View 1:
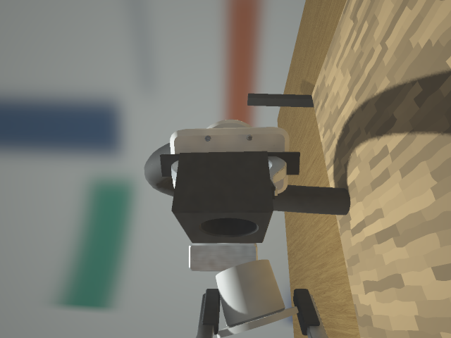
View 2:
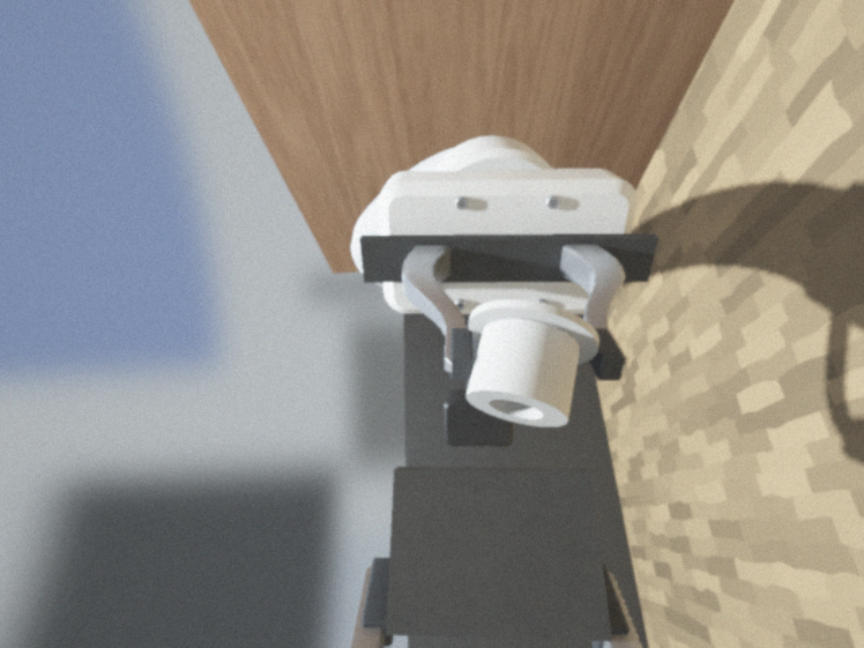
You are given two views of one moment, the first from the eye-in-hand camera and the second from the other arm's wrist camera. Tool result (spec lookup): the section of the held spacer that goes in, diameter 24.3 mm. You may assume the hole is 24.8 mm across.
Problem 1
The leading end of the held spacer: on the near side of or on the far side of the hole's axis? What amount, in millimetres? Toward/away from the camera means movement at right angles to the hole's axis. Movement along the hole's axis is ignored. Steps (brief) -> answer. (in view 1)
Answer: Leading end at [242, 269], hole at [228, 228]
Gap along the axis ≈ 15.0 mm
Pushed straight in, it lands at [241, 234]
Its miss has a component of 6.2 px to the far side
Scale that way ≈ 0.67 px/mm
Offset = 6.2 / 0.67 = 9.3 mm
So: 9.3 mm to the far side
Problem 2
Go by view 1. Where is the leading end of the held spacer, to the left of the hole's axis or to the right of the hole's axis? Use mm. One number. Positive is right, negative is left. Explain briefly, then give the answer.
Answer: Leading end at [242, 269], hole at [228, 228]
Gap along the axis ≈ 15.0 mm
Pushed straight in, it lands at [241, 234]
Its miss has a component of 13.0 px right
Scale that way ≈ 2.19 px/mm
Offset = 13.0 / 2.19 = 5.9 mm
So: +5.9
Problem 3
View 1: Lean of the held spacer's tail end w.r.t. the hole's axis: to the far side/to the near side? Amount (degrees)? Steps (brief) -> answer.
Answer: If it were straight, the held spacer would be seen about 81° from end-on
It's seen about 81° from end-on
Its tail end leans 81 - 81 = 0°
So: 0°
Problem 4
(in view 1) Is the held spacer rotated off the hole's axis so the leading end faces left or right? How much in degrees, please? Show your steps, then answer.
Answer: Leading end at [242, 269]
20 mm back along its center line: [257, 322]
If it were straight, that would be at [244, 324]
The difference has a component of 13.5 px right
At about 2.57 px/mm, that's 13.5 / 2.57 = 5.3 mm
Its tail end leans asin(5.3 / 20) = 15° that way, so its leading end points left
So: 15° left
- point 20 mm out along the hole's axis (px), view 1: [228, 278]
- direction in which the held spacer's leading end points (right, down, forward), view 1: [-0.25, -0.81, 0.53]
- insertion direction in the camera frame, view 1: [0.01, -0.84, 0.54]
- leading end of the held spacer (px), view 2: [515, 409]
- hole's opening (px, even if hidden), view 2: [490, 478]
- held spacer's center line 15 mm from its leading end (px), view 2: [527, 353]
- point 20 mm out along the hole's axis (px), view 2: [487, 398]
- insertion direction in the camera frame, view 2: [-0.02, 0.91, -0.41]
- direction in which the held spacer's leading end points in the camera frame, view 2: [-0.28, 0.88, -0.39]
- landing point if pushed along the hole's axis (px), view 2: [519, 475]
